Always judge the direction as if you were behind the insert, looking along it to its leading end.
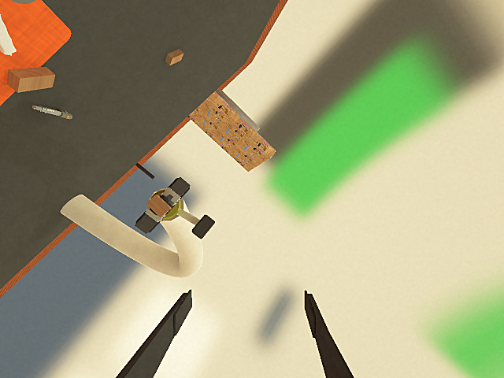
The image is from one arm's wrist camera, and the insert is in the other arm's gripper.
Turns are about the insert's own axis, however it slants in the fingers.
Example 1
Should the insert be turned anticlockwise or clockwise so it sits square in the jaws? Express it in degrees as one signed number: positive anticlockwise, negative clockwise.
-6
